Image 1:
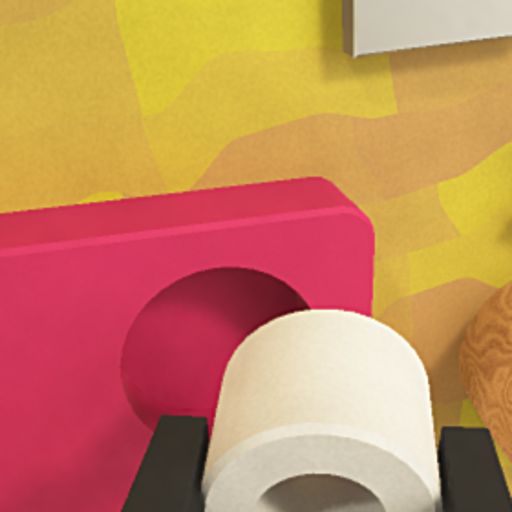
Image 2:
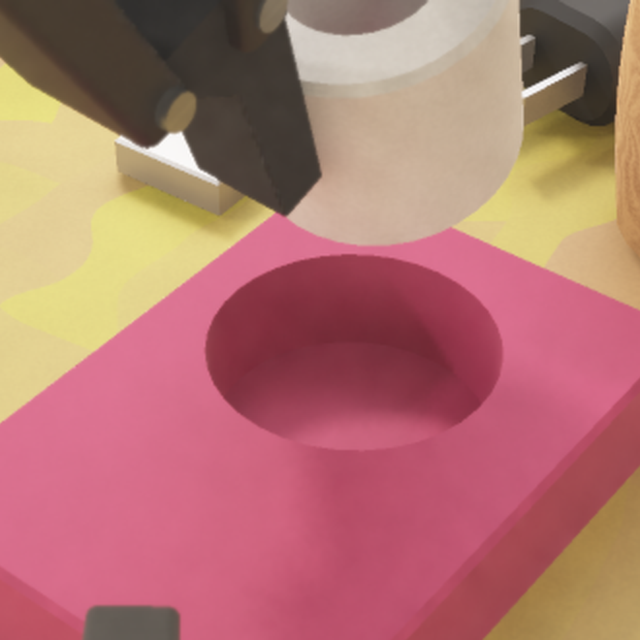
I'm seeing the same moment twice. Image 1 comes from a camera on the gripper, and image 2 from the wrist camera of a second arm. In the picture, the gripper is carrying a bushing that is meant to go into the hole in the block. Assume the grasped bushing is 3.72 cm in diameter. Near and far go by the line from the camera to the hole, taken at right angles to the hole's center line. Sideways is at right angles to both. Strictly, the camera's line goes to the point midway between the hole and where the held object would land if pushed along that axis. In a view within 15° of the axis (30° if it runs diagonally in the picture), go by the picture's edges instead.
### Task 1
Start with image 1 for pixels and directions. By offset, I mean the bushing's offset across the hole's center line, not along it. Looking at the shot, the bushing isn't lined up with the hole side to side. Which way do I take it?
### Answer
Left

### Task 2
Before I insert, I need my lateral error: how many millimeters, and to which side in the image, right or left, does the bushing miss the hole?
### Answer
14.0 mm, right

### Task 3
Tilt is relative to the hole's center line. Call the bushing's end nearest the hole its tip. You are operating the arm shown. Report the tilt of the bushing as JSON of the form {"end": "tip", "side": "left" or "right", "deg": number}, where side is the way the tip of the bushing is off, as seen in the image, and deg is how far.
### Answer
{"end": "tip", "side": "right", "deg": 20}

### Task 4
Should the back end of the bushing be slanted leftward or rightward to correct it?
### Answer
It should be slanted rightward.
